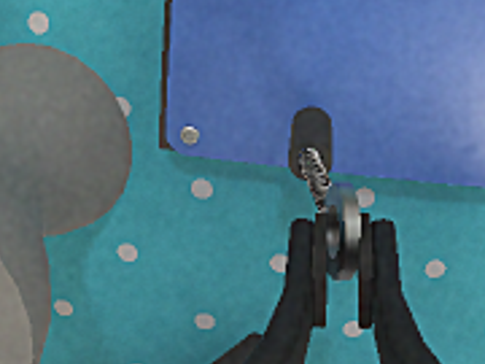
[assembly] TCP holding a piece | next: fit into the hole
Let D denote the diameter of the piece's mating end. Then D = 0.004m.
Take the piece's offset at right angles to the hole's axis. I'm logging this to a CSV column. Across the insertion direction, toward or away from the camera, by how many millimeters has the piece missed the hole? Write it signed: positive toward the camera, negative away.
2.3
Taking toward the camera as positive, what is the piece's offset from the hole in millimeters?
2.3 mm
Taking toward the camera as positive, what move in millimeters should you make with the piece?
-2.3 mm
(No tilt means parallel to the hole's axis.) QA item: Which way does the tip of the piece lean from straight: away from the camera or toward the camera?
The tip leans 3° away from the camera.
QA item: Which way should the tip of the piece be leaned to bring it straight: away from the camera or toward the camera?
The tip should be leaned 3° toward the camera.
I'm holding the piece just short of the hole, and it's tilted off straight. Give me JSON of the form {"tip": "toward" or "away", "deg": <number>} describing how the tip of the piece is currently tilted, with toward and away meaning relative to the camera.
{"tip": "away", "deg": 3}
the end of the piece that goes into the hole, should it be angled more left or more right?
right
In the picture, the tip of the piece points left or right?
left
